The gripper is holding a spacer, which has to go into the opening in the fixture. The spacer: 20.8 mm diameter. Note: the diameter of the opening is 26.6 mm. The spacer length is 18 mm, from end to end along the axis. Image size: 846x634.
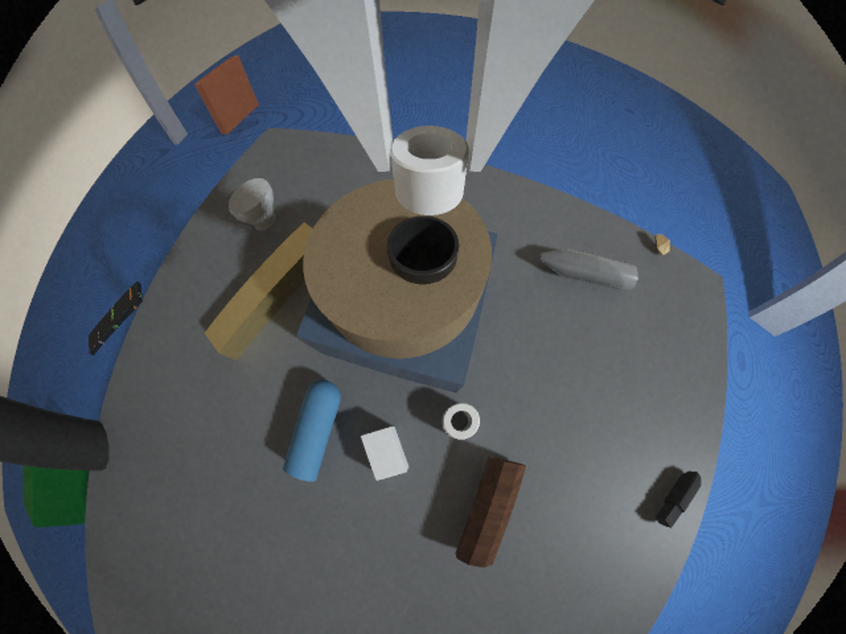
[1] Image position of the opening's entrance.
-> (422, 243)
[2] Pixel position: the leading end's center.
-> (429, 189)
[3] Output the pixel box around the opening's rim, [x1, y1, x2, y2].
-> [391, 218, 454, 270]
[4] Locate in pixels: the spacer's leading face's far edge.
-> (428, 167)
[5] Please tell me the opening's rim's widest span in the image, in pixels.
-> 64 px
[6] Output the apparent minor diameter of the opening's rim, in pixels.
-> 52 px
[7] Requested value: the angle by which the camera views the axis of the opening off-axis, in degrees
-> 34°
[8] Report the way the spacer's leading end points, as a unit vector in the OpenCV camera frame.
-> [0.00, 0.35, 0.94]
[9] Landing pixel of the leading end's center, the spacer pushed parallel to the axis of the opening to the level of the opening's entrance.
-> (429, 251)
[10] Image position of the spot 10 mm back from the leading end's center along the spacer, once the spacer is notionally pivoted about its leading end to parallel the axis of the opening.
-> (429, 165)
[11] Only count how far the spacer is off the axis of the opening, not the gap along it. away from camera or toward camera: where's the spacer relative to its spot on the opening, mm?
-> toward camera, 4 mm
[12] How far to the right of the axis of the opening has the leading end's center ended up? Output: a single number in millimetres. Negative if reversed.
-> 3
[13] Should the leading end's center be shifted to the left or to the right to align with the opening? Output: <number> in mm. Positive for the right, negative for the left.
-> -3
